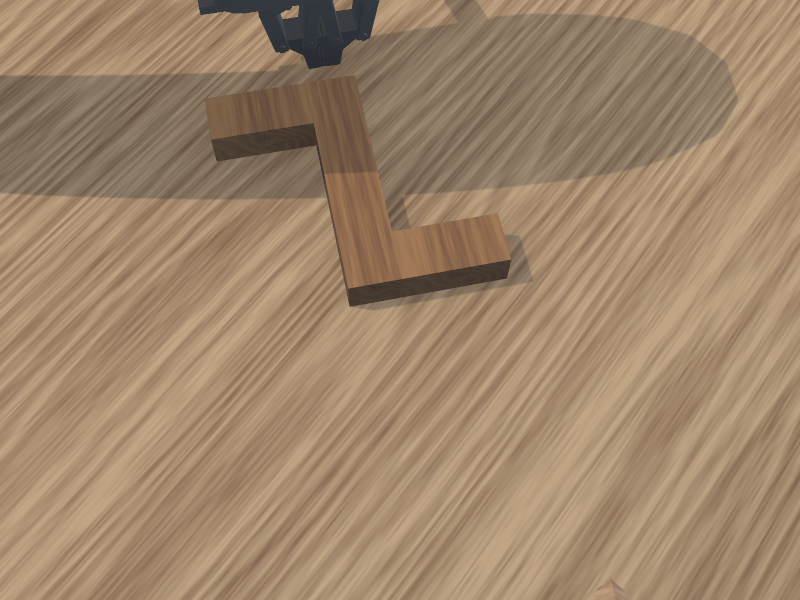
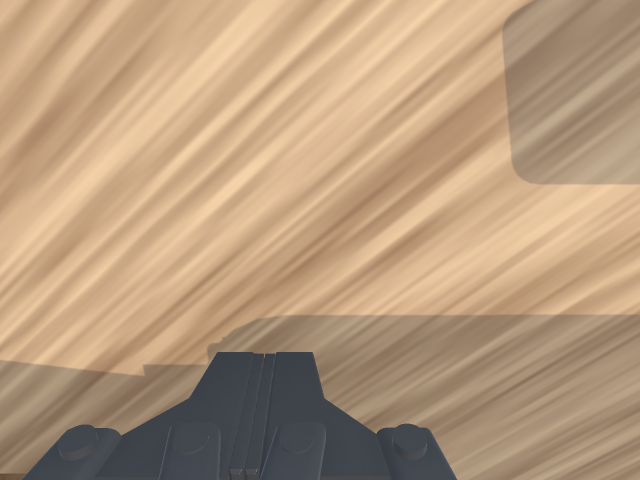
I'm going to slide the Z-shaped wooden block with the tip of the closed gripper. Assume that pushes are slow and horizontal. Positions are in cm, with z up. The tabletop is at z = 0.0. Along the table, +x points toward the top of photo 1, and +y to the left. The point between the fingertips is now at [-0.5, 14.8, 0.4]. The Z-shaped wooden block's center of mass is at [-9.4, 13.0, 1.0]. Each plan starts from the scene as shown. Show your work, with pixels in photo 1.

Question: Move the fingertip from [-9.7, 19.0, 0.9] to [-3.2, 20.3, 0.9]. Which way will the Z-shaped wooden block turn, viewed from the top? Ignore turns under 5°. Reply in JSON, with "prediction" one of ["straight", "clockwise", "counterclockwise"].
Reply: Center of mass: [352, 186]
Path: [234, 189] to [218, 88]
Looking along the push, its line passes 5.9 cm left of the center of mass.
Pushing on the left turns it clockwise.
Answer: {"prediction": "clockwise"}

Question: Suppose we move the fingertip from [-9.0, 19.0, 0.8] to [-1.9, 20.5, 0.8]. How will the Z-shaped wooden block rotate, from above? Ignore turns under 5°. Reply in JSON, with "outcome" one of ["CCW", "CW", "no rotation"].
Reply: Center of mass: [352, 186]
Path: [235, 180] to [217, 71]
Looking along the push, its line passes 5.8 cm left of the center of mass.
Pushing on the left turns it clockwise.
Answer: {"outcome": "CW"}

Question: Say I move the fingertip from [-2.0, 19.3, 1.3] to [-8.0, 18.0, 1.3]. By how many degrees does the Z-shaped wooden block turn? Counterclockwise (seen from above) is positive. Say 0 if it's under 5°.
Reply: Center of mass: [352, 186]
Path: [238, 67] to [254, 158]
Looking along the push, its line passes 4.7 cm right of the center of mass.
Pushing on the right turns it counterclockwise.
Answer: 14

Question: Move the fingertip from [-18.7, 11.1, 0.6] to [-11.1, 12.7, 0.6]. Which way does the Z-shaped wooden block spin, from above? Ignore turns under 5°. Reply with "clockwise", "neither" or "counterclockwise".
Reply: Center of mass: [352, 186]
Path: [387, 355] to [357, 218]
Looking along the push, its line passes 0.1 cm left of the center of mass.
That leaves almost no lever to turn it.
Answer: neither

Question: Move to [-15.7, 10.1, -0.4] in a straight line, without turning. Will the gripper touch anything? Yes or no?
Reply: Path of the gripper's tip: [322, 56] to [408, 308]
Height above the table: 0.4 cm to -0.4 cm
After 1.9 cm, a finger hits the Z-shaped wooden block at [345, 77].
Answer: Yes
